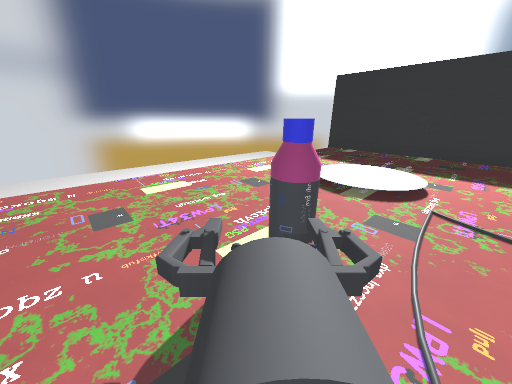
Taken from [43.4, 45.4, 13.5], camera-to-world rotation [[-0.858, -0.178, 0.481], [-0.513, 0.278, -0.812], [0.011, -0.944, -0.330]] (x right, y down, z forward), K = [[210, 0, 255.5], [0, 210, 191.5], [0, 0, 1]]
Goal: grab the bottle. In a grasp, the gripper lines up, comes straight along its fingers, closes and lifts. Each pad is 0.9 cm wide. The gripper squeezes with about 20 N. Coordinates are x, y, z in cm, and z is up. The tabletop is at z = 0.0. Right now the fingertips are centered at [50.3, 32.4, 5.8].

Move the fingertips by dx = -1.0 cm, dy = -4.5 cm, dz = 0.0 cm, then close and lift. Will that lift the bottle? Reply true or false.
false

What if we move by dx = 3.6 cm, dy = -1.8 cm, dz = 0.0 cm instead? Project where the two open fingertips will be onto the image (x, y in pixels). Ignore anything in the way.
[204, 205] and [274, 206]

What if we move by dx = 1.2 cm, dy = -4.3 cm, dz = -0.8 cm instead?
[241, 209] and [308, 210]
